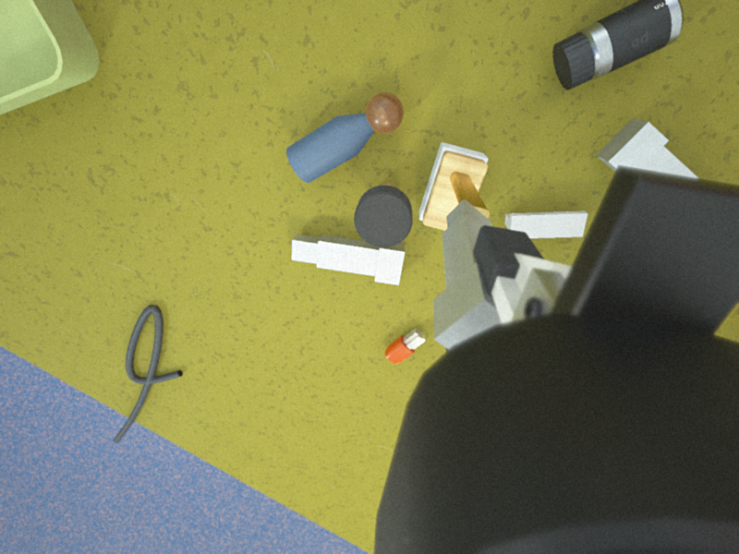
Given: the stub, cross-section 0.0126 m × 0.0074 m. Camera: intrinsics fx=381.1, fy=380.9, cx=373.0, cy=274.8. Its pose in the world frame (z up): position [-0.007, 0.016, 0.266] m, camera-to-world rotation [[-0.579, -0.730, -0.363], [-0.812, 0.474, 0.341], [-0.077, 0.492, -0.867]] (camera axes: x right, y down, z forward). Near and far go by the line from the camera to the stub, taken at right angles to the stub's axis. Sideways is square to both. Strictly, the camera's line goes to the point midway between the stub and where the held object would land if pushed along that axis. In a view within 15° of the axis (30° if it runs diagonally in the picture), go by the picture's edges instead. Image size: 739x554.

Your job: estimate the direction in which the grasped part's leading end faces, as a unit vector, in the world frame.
[0.02, -0.07, -1.00]
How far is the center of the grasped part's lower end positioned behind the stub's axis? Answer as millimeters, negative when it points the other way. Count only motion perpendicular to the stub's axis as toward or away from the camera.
-4.4
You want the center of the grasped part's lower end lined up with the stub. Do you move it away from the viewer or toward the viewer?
Away
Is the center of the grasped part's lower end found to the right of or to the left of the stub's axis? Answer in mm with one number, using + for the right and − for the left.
-3.9
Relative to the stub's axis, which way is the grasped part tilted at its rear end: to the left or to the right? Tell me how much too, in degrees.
4° left
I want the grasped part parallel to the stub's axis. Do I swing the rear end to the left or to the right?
Right
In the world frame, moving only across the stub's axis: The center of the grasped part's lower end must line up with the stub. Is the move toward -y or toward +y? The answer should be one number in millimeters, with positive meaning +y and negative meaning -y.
-3.2
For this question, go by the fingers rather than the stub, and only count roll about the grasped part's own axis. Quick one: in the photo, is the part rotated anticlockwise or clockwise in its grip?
It's rotated clockwise in its grip.
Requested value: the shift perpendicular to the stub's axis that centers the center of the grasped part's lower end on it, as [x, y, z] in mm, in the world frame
[-4.9, -3.2, 0.0]
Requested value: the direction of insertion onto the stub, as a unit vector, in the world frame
[0.00, 0.00, -1.00]
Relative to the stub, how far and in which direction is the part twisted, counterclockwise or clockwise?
It's twisted 24° clockwise.
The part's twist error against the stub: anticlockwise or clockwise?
The twist error is clockwise.
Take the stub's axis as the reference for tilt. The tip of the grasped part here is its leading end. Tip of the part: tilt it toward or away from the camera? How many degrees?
Away, 2°
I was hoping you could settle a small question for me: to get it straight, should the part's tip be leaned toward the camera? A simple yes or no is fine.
No
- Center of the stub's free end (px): (475, 214)
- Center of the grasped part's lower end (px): (468, 219)
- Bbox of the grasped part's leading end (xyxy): [445, 198, 491, 238]
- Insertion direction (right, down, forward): [0.08, -0.49, 0.87]
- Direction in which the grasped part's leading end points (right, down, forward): [0.12, -0.54, 0.83]
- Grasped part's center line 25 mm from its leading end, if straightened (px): (477, 242)
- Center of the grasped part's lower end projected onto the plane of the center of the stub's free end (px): (464, 210)
